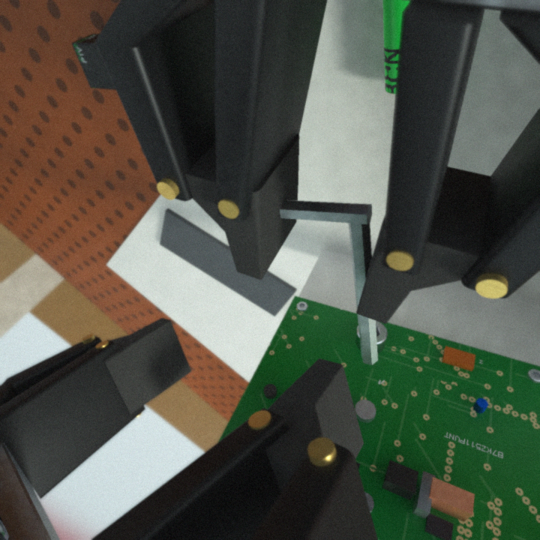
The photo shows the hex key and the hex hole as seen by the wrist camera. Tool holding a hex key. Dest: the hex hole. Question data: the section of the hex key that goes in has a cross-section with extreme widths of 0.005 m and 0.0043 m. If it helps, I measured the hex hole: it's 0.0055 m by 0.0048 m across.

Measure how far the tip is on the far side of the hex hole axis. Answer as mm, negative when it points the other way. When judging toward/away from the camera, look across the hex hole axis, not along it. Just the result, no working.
-16.4

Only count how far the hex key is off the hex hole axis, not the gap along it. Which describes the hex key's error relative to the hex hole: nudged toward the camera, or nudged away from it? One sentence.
It's nudged toward the camera.

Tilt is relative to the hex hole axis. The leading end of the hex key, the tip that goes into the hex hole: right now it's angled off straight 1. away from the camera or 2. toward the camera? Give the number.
2

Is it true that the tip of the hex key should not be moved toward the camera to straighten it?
Yes

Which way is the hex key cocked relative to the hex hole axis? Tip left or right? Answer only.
Right

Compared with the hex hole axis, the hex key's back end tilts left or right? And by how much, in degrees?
Left, 8.6 deg
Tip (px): (369, 359)
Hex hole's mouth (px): (372, 331)
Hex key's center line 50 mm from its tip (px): (359, 225)
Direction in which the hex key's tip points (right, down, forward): [0.21, 0.76, 0.62]

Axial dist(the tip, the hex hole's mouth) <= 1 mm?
No
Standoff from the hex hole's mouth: 8.2 mm
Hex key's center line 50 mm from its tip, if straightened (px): (391, 237)
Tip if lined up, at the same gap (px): (374, 317)
